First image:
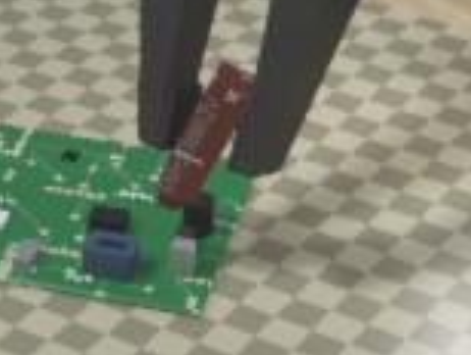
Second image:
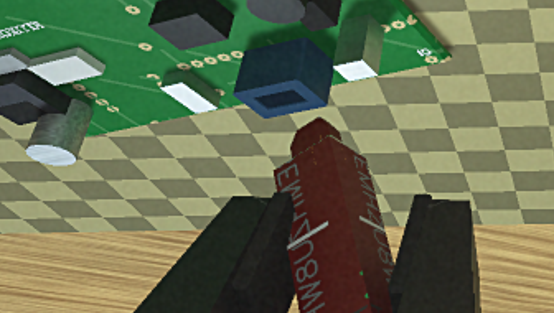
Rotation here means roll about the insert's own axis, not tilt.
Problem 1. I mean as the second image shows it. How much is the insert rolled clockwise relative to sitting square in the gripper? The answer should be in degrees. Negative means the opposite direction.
-22
